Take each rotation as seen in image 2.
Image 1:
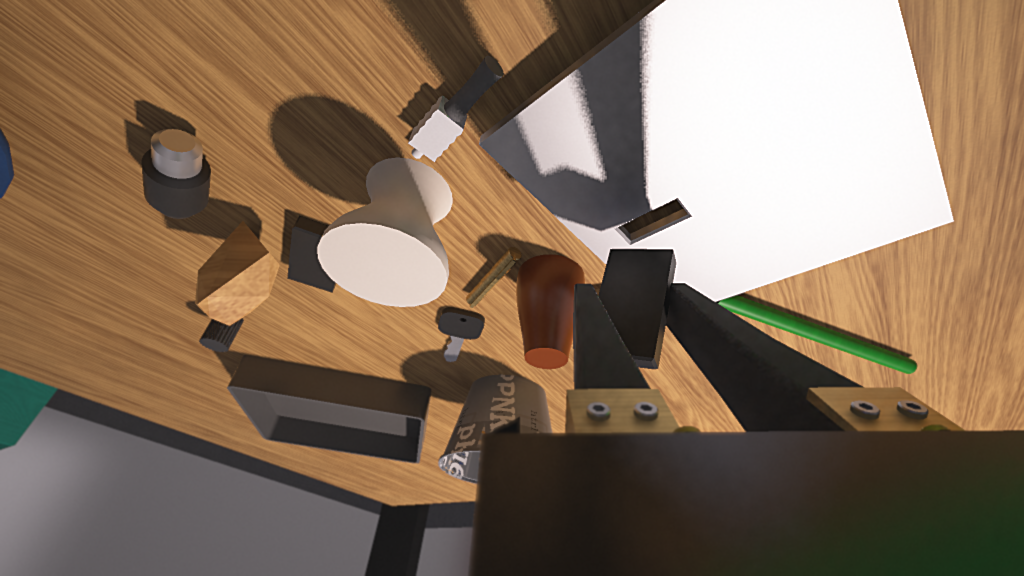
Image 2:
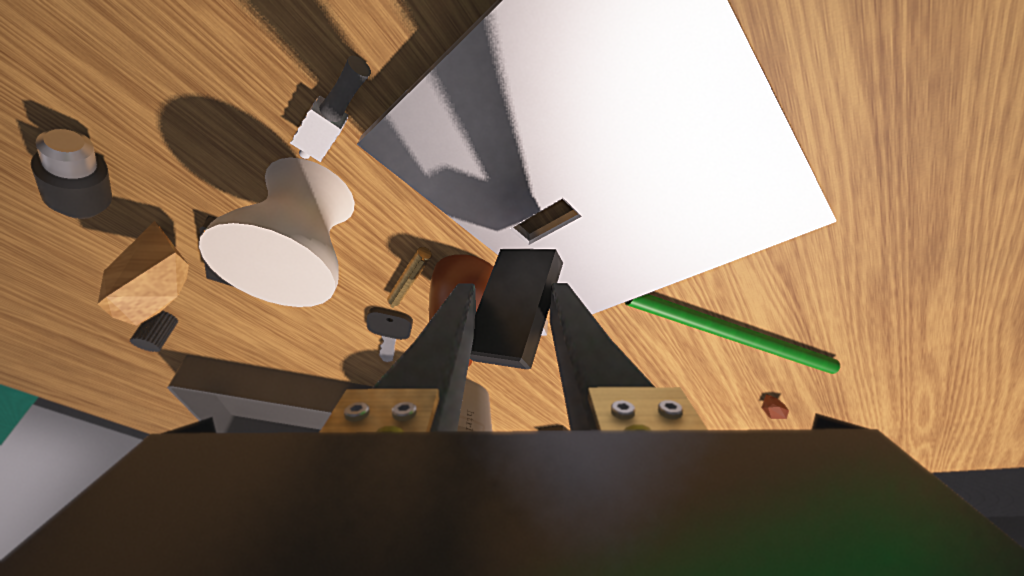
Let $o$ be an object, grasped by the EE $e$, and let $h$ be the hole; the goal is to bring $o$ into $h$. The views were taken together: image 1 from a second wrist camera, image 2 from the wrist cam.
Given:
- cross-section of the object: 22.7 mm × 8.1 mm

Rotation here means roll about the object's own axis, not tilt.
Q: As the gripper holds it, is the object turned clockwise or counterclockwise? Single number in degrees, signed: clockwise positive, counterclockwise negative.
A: -24.3

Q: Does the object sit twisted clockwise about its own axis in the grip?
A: No
